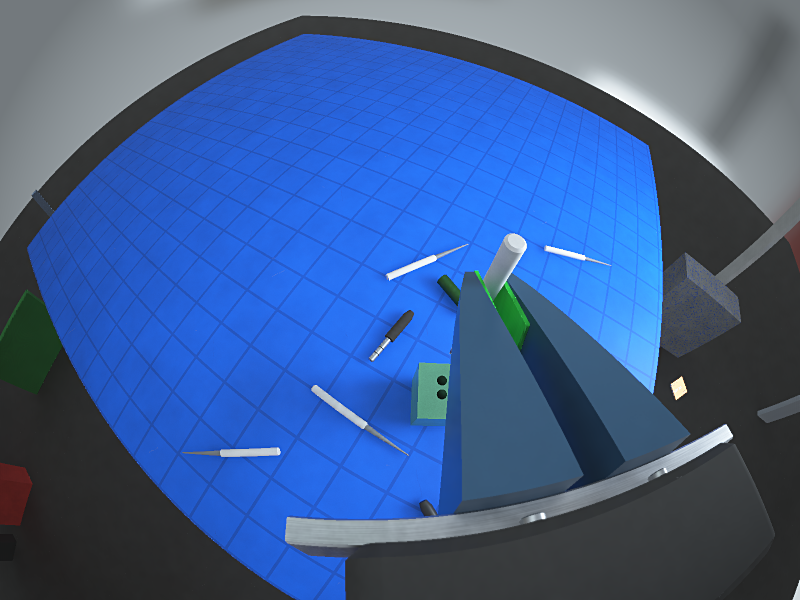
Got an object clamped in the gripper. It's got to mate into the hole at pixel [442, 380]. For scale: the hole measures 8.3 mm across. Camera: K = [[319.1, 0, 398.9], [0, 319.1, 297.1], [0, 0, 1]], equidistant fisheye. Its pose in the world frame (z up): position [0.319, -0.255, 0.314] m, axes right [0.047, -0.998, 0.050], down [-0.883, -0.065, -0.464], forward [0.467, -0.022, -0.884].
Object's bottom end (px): [450, 353]
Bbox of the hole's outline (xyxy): [436, 375, 447, 385]
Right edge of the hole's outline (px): [447, 380]
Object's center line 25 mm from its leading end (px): [458, 339]
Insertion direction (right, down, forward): [-0.05, 0.46, 0.88]
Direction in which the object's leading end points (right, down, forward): [-0.05, 0.46, 0.88]
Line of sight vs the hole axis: 16 degrees
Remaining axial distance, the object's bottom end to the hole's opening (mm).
Can't tell exactly from this far: probably 39 to 66 mm. A closer look would settle it.
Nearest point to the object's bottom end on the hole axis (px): [458, 358]
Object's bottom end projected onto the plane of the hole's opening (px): [435, 376]
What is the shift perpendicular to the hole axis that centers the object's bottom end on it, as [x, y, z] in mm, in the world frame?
[-3.5, -5.6, 0.0]
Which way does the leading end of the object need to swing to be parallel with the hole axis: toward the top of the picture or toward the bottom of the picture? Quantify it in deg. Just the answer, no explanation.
0 degrees
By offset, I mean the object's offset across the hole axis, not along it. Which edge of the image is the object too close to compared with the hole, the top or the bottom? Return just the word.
top
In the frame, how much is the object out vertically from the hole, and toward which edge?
4 mm, toward the top edge
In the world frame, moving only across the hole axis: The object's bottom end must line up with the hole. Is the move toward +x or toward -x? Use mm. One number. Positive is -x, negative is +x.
4
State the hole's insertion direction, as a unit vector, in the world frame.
[0.00, 0.00, -1.00]
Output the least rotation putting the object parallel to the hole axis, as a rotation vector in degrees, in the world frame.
[0, 0, 0]
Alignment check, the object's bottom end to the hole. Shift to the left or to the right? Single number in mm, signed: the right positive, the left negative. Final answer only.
5
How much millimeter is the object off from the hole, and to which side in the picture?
5 mm to the left
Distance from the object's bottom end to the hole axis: 7 mm
